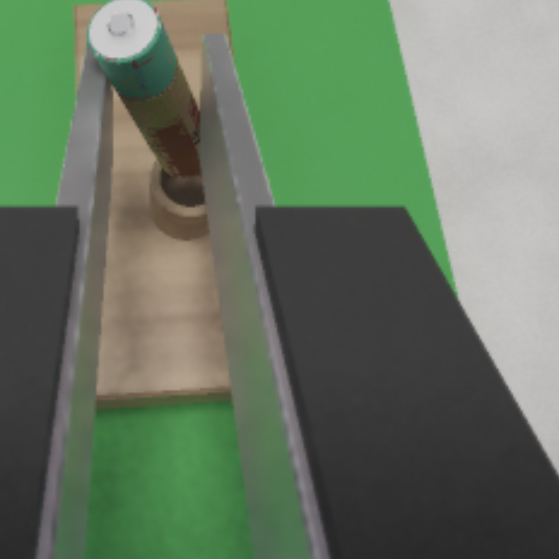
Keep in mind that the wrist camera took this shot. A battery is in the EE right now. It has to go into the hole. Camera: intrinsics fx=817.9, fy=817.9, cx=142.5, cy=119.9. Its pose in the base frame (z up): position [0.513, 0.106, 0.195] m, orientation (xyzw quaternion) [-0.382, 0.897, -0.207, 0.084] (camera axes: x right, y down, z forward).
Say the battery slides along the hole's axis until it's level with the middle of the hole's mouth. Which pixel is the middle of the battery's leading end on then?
[181, 178]

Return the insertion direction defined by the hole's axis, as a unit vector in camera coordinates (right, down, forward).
[-0.01, 0.44, 0.90]

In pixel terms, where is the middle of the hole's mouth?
[189, 178]

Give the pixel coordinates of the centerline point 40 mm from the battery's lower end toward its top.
[130, 42]

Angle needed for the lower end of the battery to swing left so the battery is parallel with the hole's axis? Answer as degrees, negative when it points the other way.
14

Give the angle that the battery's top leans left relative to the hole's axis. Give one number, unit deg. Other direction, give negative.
14

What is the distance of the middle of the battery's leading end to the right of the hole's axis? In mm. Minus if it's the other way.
-1.5

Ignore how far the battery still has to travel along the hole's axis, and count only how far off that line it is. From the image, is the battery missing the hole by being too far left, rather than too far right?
Yes

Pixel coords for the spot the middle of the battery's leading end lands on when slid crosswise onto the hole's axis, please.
[194, 151]

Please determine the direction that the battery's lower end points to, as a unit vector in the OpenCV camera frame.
[0.24, 0.42, 0.88]

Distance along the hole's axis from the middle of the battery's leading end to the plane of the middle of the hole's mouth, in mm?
13.2 mm

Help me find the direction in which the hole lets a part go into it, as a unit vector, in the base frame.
[0.00, 0.00, -1.00]

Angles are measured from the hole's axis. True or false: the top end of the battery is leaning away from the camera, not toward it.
False

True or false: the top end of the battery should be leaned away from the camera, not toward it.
True

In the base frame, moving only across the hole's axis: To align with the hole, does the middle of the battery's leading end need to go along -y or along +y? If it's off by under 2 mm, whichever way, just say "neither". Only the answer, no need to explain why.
neither

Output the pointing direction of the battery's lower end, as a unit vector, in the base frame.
[-0.17, -0.18, -0.97]

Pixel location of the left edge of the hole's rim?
[160, 174]

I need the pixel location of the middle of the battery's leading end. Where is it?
[185, 151]
